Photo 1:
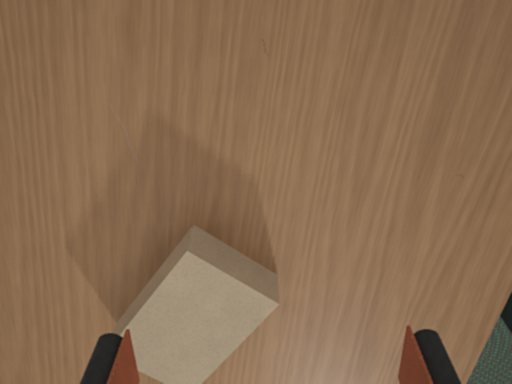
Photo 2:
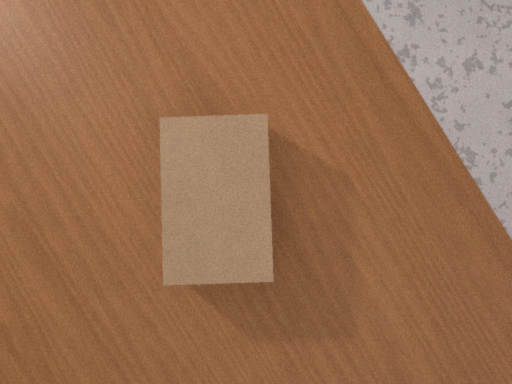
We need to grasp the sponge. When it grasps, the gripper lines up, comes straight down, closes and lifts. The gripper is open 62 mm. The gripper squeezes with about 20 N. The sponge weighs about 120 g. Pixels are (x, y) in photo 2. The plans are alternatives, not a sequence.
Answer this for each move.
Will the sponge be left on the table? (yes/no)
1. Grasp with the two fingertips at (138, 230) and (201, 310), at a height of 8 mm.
yes
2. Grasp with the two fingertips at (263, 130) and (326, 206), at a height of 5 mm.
yes
